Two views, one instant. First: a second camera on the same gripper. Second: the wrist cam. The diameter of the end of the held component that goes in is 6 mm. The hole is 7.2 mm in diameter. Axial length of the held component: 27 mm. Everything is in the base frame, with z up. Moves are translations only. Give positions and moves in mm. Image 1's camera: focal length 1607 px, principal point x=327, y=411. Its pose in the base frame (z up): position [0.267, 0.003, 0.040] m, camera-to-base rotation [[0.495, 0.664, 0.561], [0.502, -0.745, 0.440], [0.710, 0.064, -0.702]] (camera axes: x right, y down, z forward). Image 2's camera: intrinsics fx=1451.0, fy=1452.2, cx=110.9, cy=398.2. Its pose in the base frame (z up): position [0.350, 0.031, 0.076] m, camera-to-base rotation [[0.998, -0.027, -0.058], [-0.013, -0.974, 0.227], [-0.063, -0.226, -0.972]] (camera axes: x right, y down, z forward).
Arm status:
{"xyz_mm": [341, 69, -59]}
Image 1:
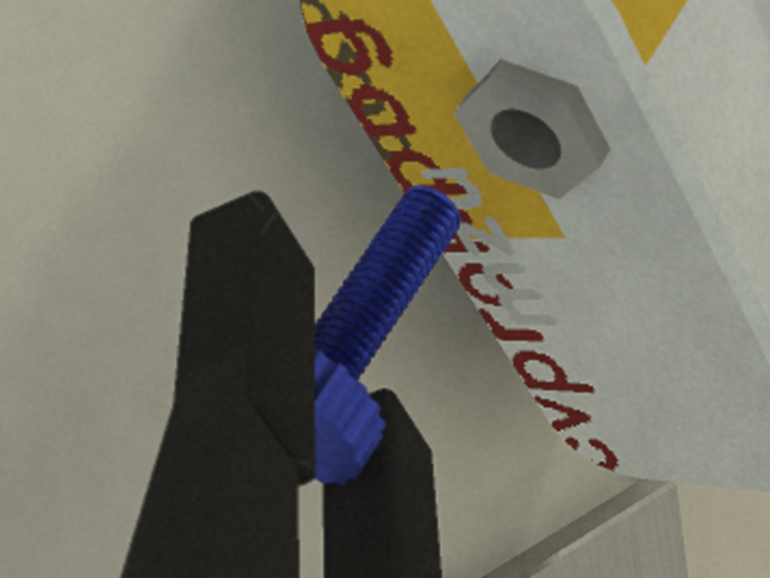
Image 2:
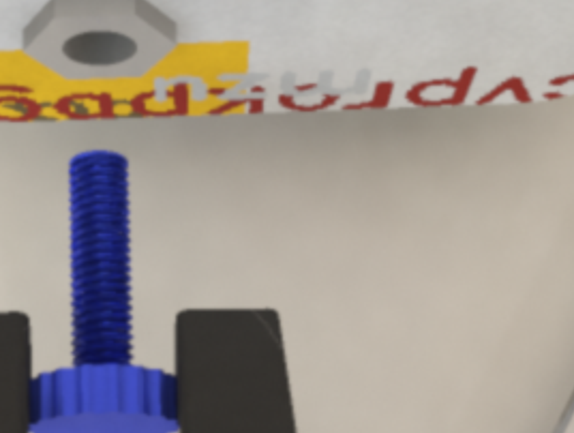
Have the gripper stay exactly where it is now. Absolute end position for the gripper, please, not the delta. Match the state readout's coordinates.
[341, 69, -59]
